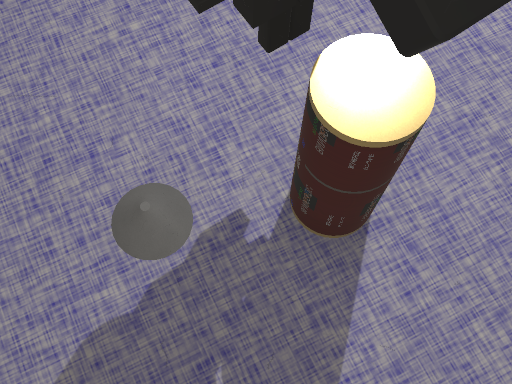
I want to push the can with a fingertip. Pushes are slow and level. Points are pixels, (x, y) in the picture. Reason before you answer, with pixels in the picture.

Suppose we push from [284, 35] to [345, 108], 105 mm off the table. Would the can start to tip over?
Center of mass: [347, 153]
The push is 105 mm up, and the edge of the base is 26 mm past the center of mass.
Tipping takes table friction over about 0.2, and most tables have more.
Answer: Yes.
